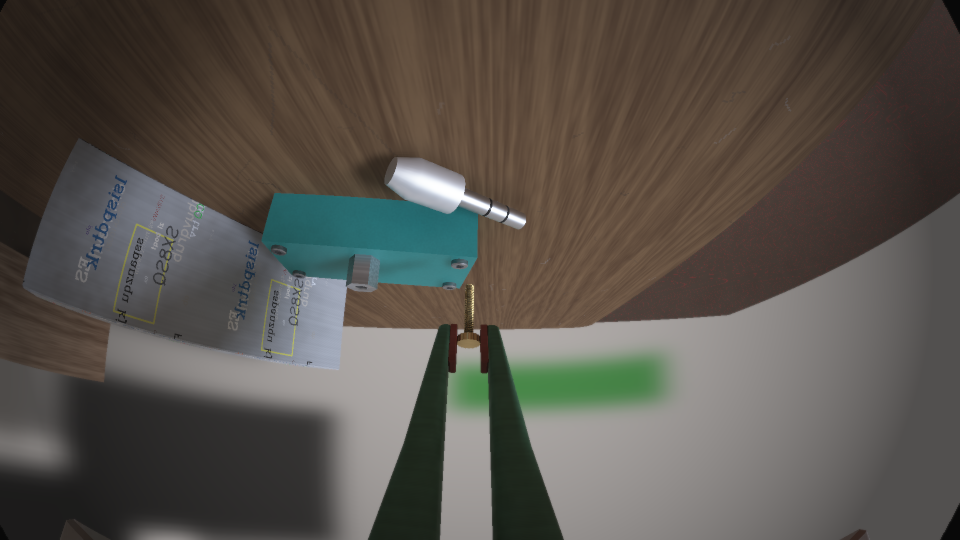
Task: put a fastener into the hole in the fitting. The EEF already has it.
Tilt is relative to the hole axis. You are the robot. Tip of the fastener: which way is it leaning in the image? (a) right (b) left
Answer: a

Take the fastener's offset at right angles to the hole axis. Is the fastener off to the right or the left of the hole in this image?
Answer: The right

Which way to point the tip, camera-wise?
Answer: Toward the camera.

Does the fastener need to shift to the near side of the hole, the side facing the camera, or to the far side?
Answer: far

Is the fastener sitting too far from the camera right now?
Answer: No

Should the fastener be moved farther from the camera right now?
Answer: Yes
